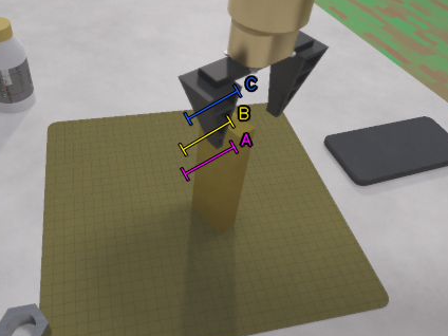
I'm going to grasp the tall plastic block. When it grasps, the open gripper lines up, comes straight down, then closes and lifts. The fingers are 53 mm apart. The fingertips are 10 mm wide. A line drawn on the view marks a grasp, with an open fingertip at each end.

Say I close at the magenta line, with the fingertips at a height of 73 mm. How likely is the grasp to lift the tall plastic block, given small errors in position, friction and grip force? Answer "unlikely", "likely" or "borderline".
likely
